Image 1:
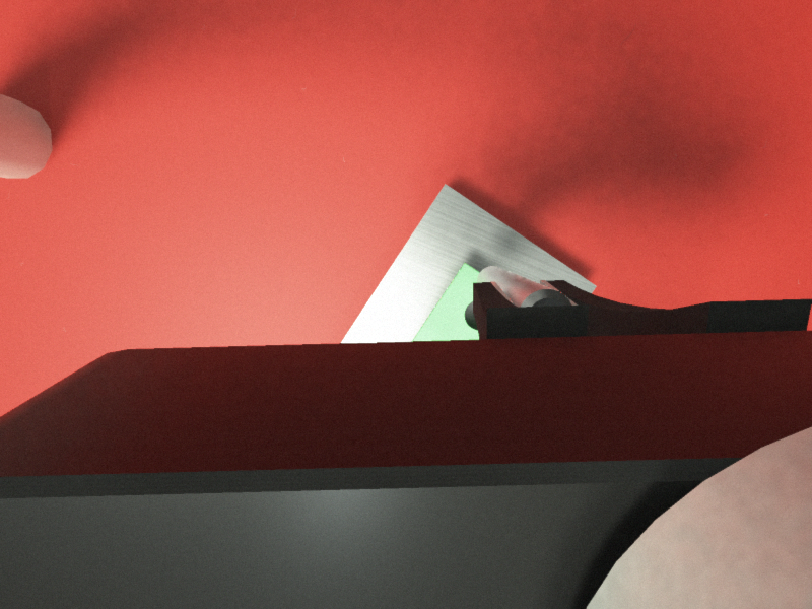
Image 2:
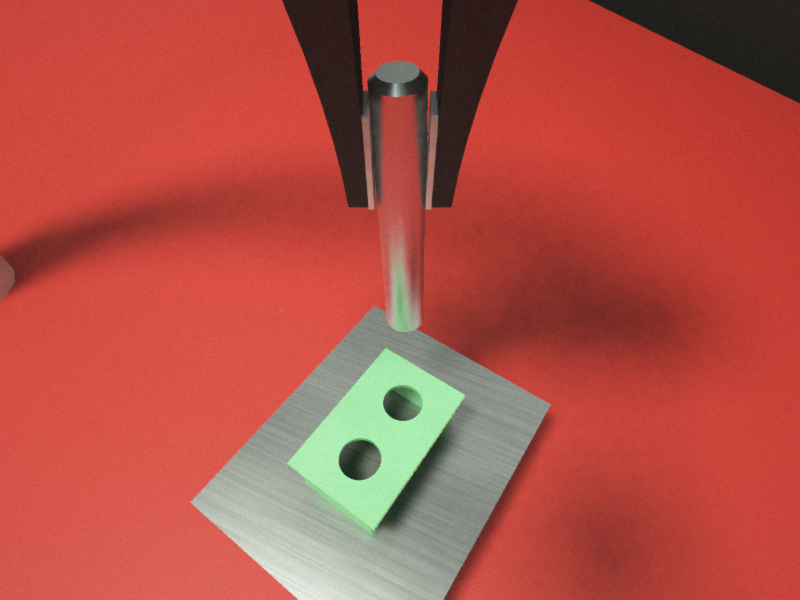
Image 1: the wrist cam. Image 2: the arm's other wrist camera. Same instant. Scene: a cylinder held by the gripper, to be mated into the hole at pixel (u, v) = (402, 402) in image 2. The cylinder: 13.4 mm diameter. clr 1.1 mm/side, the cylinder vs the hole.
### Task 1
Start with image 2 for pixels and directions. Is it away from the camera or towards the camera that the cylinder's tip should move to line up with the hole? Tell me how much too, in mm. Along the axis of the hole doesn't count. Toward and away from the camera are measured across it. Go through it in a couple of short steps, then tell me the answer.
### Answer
Tip at (405, 319), hole at (402, 402)
Gap along the axis ≈ 29.2 mm
Pushed straight in, it lands at (404, 362)
Its miss has a component of 40.4 px away from the camera
Scale that way ≈ 2.2 px/mm
Offset = 40.4 / 2.2 = 18.4 mm
Answer: towards, 18.4 mm

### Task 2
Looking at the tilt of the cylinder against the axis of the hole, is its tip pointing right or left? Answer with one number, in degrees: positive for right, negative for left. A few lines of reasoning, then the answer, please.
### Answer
Tip at (405, 319)
50 mm back along its center line: (402, 218)
If it were straight, that would be at (406, 215)
The difference has a component of 4.6 px left
At about 3.5 px/mm, that's 4.6 / 3.5 = 1.3 mm
Its tail end leans asin(1.3 / 50) = 1° that way, so its tip points right
Answer: 1

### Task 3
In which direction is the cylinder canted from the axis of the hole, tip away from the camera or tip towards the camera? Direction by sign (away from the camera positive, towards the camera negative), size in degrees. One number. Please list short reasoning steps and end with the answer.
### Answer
If it were straight, the cylinder would be seen about 37° from end-on
It's seen about 35° from end-on
Its tail end leans 37 - 35 = 2° towards the camera, so its tip points away from the camera
Answer: 2

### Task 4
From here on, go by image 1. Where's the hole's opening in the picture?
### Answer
(480, 314)

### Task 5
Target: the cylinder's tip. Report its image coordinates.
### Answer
(491, 281)

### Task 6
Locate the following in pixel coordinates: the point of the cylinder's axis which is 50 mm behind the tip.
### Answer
(514, 295)

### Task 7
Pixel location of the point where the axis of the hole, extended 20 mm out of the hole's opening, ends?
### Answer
(486, 321)

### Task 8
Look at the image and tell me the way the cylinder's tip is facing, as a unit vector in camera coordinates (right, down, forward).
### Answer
[0.03, -0.14, 0.99]

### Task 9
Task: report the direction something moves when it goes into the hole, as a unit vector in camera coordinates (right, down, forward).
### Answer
[0.00, -0.12, 0.99]

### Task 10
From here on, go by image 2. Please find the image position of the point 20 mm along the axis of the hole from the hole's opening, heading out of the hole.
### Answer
(403, 376)

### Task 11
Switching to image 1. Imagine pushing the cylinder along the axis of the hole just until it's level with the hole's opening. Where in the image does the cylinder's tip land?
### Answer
(481, 277)
